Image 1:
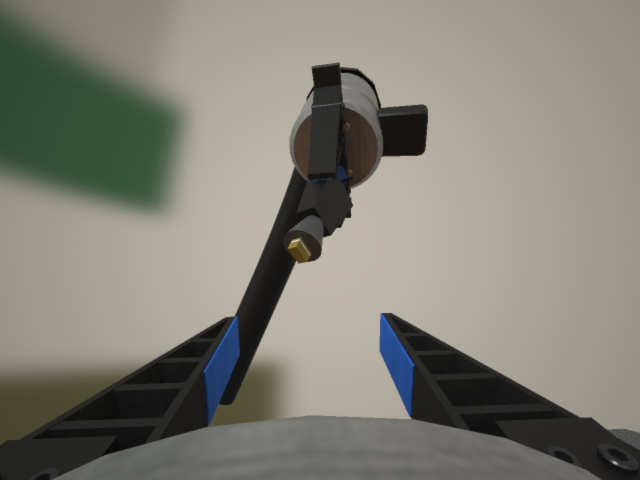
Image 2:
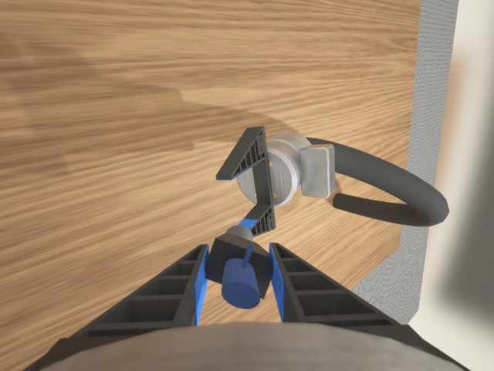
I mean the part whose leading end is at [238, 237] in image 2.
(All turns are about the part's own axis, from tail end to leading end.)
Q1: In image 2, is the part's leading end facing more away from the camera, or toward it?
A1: away

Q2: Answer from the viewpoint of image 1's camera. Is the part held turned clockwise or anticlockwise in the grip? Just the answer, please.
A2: anticlockwise

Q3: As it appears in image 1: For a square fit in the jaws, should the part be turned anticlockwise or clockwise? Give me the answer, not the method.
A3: clockwise

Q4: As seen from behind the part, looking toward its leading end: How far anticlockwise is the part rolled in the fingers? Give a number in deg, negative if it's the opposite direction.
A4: -21
